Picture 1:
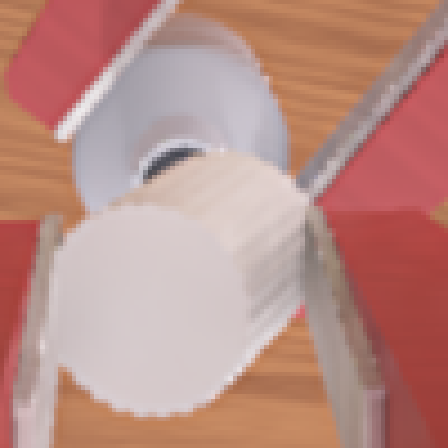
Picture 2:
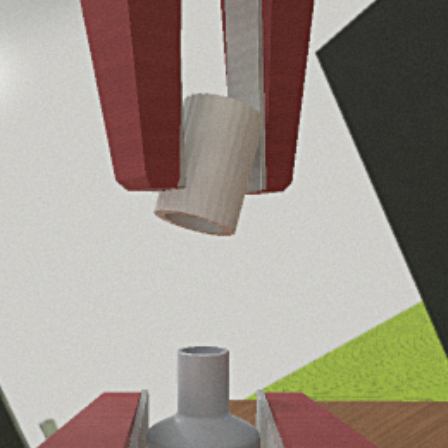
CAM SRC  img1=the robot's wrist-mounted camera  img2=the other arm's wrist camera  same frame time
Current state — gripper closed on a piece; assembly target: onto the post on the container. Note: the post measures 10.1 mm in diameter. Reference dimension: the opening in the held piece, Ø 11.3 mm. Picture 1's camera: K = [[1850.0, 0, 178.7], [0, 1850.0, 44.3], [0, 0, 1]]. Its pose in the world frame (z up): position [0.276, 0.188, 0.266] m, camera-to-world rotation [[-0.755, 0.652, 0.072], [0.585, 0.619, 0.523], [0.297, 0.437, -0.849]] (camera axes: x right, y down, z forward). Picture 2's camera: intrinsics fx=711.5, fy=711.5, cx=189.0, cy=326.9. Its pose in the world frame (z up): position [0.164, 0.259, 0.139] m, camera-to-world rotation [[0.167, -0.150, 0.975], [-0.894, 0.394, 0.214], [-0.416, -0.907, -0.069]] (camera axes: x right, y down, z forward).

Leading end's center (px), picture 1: (228, 243)
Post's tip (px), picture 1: (184, 189)
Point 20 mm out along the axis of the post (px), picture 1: (191, 241)
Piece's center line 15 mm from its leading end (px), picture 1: (173, 288)
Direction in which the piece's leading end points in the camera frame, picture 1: [0.30, -0.12, 0.95]
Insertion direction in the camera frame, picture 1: [-0.02, -0.14, 0.99]
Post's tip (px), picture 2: (203, 350)
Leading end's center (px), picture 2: (194, 223)
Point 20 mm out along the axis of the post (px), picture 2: (203, 245)
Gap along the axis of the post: 24.1 mm
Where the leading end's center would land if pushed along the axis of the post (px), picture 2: (194, 352)
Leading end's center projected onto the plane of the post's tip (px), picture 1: (216, 181)
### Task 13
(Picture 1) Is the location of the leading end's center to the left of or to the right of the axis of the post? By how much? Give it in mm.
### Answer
2.9 mm right
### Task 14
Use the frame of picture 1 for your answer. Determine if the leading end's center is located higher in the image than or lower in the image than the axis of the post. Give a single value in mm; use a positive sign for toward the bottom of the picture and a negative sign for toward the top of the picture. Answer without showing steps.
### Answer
-0.8
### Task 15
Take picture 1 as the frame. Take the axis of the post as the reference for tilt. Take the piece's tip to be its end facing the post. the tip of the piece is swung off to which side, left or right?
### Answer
right
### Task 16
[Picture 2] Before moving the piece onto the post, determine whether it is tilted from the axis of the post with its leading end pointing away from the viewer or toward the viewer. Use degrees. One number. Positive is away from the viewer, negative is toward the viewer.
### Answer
-12
